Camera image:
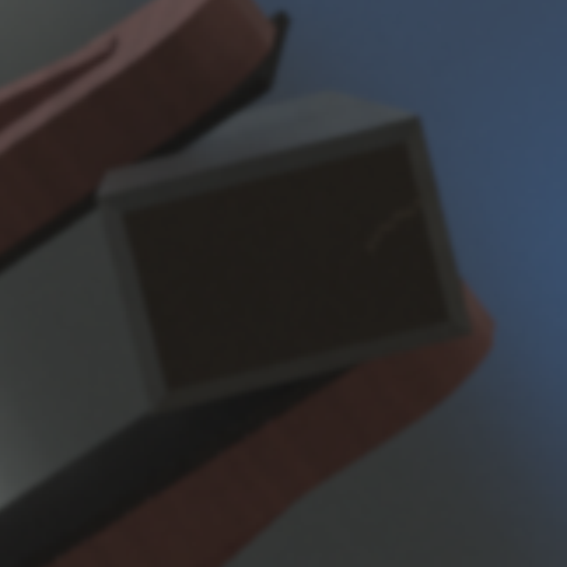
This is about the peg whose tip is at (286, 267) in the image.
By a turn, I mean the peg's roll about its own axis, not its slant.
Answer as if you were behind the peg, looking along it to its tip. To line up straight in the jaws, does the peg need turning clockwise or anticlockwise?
Clockwise

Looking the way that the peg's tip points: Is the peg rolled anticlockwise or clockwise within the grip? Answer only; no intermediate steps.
Anticlockwise

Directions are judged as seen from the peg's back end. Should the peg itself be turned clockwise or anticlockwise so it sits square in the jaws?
Clockwise

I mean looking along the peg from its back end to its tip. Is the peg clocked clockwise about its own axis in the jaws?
No
